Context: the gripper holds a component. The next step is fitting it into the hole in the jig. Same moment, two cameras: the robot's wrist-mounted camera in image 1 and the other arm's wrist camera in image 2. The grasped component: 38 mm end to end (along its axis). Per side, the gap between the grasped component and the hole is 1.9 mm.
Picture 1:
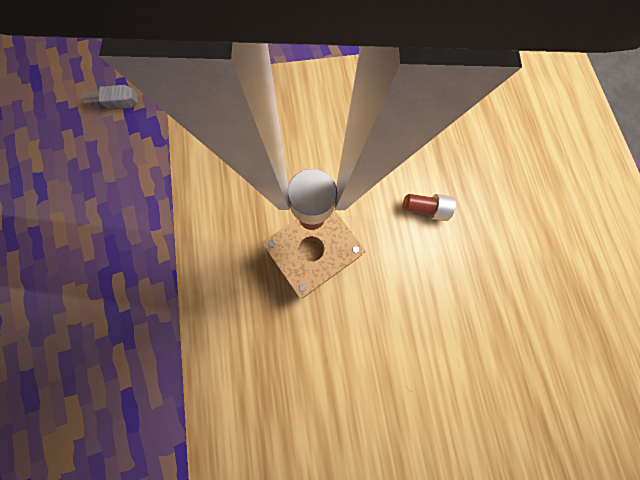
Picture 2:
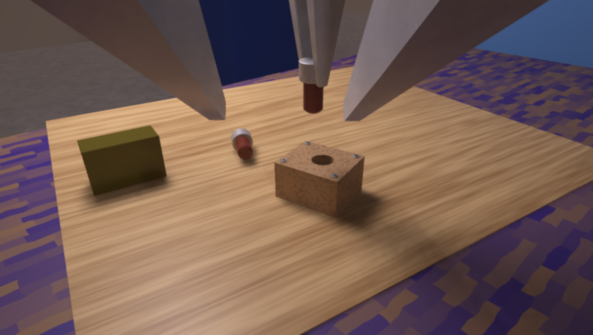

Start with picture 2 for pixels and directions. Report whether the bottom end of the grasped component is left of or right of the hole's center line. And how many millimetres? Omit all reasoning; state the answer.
8.4 mm left
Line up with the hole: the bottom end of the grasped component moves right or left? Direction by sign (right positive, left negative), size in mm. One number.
8.4
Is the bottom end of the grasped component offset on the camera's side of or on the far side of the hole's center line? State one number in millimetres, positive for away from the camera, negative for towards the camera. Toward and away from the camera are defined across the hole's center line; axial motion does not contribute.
-4.0
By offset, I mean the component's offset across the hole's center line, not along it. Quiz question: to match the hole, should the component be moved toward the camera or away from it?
Away from it
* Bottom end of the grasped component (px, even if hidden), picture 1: (311, 218)
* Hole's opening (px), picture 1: (311, 248)
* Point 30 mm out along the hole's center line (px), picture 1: (311, 239)
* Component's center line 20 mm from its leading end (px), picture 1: (312, 206)
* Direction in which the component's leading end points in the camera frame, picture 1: [-0.04, 0.21, 0.98]
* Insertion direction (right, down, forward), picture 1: [-0.04, 0.21, 0.98]
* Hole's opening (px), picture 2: (322, 159)
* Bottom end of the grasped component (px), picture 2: (313, 111)
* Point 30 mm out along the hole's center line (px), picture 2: (323, 126)
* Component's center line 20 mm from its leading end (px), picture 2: (313, 85)
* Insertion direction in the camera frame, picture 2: [0.01, 0.87, 0.48]
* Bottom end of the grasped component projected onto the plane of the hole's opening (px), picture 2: (312, 162)
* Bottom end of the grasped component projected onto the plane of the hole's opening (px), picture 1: (311, 236)
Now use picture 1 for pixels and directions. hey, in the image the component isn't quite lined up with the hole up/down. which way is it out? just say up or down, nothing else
up
